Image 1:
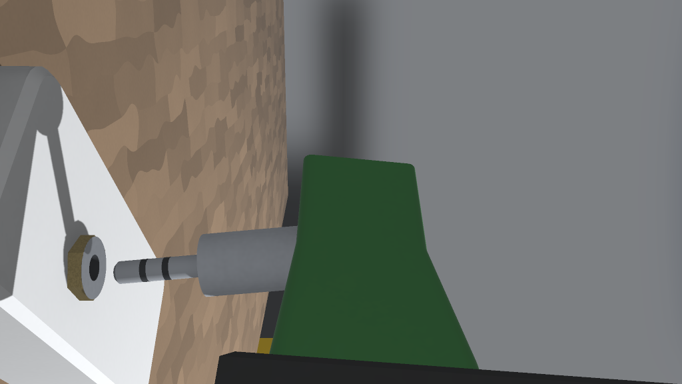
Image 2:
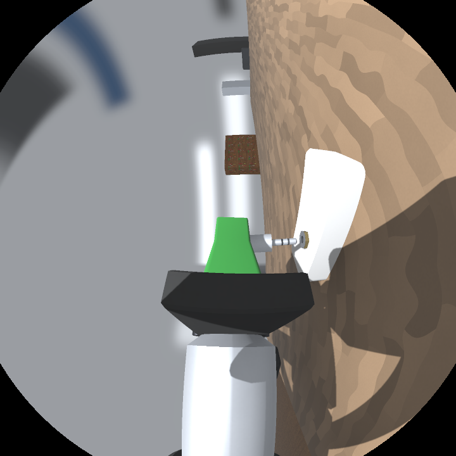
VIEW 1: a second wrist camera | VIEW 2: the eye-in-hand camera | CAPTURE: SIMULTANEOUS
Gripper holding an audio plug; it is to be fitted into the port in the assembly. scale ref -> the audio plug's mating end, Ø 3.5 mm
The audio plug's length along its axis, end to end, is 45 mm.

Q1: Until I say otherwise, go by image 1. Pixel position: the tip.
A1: (116,272)

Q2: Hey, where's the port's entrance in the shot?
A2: (94,267)

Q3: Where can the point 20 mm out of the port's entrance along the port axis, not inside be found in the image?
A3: (222,267)

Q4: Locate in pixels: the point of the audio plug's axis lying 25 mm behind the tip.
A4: (276,259)

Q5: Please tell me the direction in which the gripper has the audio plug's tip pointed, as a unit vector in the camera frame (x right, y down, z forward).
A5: [-1.00, 0.09, 0.04]

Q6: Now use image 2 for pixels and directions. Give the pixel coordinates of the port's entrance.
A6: (302,239)

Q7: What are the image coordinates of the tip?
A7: (296,241)

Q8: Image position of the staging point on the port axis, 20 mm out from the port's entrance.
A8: (267,240)

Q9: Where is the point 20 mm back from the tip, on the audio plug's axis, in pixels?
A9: (260,243)

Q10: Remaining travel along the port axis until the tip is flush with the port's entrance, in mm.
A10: 3.7 mm

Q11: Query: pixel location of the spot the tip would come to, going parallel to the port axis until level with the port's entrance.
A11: (302,240)

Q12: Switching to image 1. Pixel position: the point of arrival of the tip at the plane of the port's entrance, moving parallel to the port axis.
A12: (92,272)

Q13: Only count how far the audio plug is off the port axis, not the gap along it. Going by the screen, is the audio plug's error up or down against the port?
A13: The error is down on the screen.

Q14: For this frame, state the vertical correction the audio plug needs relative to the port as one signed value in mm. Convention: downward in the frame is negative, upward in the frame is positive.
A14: +0.8 mm

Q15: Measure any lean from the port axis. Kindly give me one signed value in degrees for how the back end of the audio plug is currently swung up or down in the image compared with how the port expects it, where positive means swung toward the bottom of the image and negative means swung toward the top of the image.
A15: -4.8°

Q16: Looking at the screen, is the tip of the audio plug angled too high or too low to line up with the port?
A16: Too low

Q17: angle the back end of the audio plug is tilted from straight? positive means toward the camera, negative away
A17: +3.5°

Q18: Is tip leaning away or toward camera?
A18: away
